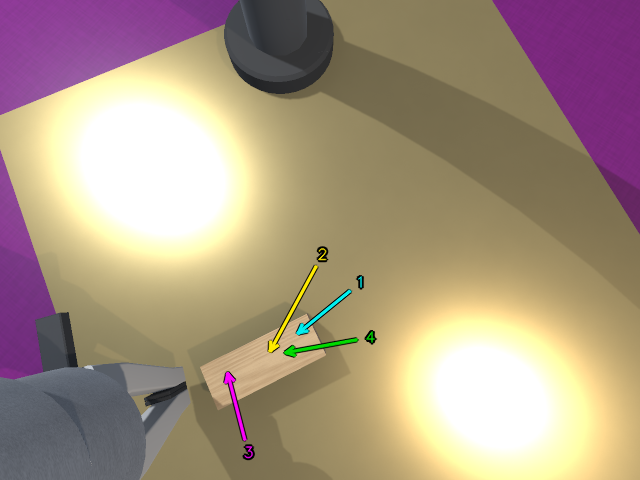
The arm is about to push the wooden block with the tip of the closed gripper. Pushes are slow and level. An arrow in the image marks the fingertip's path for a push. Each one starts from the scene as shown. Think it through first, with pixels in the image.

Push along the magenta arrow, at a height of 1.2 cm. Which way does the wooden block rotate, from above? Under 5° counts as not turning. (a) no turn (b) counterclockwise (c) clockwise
Center of mass: (266, 358)
Path: (244, 439) to (227, 373)
Looking along the push, its line passes 2.9 cm left of the center of mass.
Pushing on the left turns it clockwise.
Answer: c

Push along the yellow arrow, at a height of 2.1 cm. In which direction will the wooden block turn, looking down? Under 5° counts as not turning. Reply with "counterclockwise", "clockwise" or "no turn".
Center of mass: (266, 358)
Path: (315, 266) to (270, 350)
The line of the push goes through the center of mass.
The fingertip meets that side 54° from head-on, so it slides along it, and the force ends up left of the center of mass.
That turns it clockwise.
Answer: clockwise
